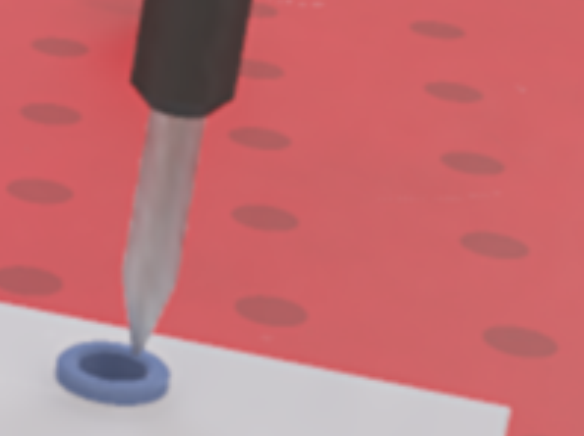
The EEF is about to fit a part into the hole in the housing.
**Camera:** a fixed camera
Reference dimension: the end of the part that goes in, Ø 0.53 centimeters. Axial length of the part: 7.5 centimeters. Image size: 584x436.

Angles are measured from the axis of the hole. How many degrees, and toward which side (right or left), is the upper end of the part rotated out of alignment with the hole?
2° to the right

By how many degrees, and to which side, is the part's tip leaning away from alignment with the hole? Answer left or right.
2 degrees, left

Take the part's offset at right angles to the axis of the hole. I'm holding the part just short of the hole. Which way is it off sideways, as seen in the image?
Right.

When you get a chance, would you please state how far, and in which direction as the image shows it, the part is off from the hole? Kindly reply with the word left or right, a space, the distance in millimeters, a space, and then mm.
right 2.0 mm

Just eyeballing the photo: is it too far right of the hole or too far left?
It's too far right.

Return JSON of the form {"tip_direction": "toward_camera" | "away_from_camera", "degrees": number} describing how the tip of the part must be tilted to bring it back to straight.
{"tip_direction": "away_from_camera", "degrees": 4}

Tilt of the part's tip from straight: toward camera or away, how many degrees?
Toward, 4°
